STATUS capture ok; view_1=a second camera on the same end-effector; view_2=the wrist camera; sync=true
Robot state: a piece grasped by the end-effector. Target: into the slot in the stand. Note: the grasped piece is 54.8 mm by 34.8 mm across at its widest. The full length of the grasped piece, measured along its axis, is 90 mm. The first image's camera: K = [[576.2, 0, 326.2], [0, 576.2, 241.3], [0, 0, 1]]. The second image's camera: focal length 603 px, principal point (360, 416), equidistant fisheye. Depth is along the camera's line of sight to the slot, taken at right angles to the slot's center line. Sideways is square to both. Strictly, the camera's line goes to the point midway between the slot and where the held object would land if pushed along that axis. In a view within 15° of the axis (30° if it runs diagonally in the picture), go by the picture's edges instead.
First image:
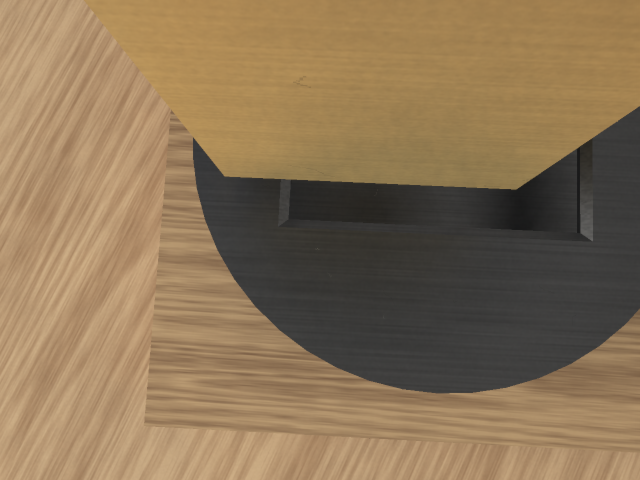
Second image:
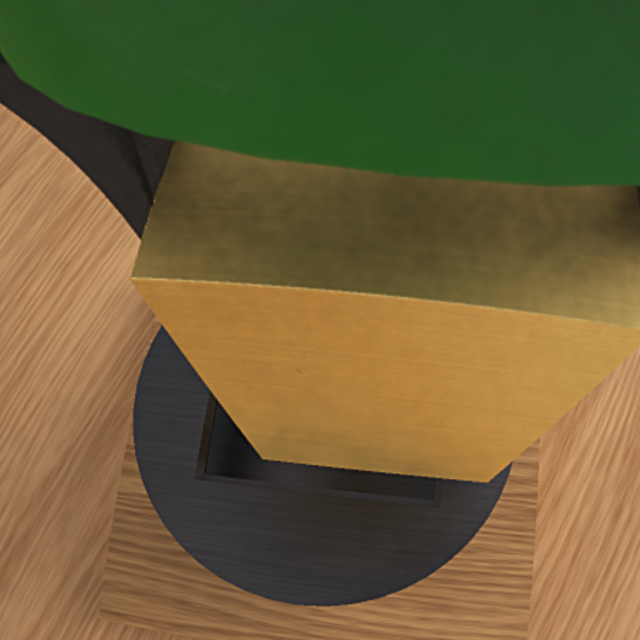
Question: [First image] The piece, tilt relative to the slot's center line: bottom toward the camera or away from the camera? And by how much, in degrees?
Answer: 0 degrees
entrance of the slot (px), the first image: (437, 127)
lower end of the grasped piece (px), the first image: (373, 94)
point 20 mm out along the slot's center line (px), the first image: (457, 92)
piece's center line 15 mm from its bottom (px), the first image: (379, 60)
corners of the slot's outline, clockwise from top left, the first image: (299, 28), (582, 40), (583, 231), (287, 218)
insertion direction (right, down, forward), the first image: [0.01, 0.12, 0.99]
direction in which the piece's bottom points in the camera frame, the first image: [0.01, 0.12, 0.99]
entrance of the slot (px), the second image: (325, 409)
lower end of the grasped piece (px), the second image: (382, 402)
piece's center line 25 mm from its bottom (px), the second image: (385, 366)
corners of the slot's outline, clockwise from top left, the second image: (228, 328), (445, 349), (434, 499), (202, 473)
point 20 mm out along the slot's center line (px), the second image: (321, 386)
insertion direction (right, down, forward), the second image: [0.00, 0.28, 0.96]
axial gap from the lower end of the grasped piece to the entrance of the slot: 15.1 mm
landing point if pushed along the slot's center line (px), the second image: (380, 419)
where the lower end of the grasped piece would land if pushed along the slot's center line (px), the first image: (368, 120)
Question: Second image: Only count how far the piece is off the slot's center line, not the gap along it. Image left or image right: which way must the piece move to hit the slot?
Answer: Image left
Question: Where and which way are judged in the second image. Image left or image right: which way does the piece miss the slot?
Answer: Image right
